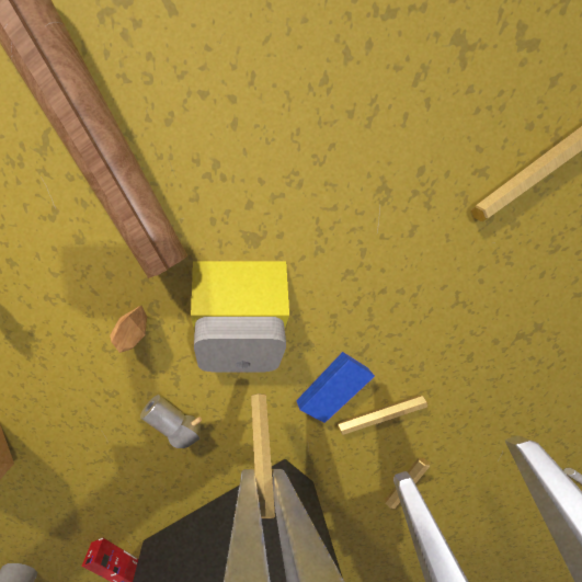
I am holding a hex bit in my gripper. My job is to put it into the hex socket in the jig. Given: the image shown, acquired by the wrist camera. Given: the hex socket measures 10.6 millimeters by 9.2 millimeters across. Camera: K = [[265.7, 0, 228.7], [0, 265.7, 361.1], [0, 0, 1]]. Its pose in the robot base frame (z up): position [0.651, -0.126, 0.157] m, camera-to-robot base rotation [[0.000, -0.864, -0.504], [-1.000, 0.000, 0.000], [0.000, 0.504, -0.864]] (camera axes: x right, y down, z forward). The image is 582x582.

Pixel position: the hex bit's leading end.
(258, 395)
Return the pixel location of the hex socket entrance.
(242, 364)
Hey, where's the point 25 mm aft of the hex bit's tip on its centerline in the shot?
(261, 438)
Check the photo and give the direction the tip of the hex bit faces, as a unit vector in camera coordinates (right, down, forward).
[-0.01, -0.89, 0.45]
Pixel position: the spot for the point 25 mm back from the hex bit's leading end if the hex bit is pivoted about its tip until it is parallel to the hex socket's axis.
(261, 438)
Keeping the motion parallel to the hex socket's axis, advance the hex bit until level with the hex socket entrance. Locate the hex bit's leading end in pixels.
(257, 368)
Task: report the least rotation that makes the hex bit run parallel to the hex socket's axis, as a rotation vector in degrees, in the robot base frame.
[0, 0, 0]
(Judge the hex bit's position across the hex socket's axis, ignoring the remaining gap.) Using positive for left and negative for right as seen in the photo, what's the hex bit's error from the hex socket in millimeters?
-9 mm
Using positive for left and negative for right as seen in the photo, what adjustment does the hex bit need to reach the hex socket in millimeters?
+9 mm
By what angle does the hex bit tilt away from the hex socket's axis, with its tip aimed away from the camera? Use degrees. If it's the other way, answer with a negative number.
-0.5
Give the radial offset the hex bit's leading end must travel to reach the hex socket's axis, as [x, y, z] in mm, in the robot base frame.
[4.0, 9.2, 2.5]
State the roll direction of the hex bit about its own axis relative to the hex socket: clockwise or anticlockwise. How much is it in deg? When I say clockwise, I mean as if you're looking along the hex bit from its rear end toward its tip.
Hard to tell from this view: somewhere between 12.0° clockwise and 19.0° anticlockwise. A closer look or another angle would help.
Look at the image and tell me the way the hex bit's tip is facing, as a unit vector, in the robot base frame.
[0.54, 0.01, -0.84]
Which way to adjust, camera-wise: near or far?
Near.
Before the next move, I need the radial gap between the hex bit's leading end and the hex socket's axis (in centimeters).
1.0
